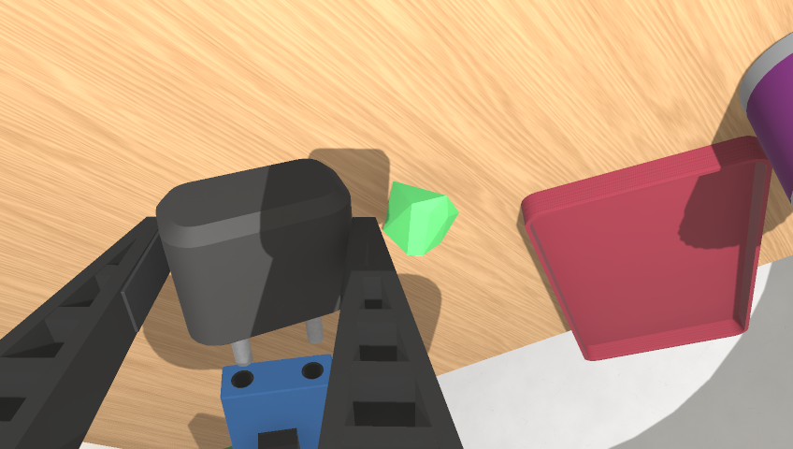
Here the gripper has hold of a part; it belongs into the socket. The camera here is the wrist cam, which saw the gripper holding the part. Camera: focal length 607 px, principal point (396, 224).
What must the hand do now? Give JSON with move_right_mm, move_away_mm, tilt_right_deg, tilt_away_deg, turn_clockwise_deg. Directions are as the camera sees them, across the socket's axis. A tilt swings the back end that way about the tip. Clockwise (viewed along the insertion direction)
{"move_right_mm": -1.8, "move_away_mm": 1.8, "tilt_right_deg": 1, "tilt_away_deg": -3, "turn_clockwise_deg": 13}
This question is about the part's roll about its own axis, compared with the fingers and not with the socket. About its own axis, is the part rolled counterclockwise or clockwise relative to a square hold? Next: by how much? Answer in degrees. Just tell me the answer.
25° counterclockwise
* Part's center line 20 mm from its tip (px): (270, 292)
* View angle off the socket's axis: 40°
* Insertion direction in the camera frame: [-0.02, 0.80, 0.60]
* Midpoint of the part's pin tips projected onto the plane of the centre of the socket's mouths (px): (285, 378)
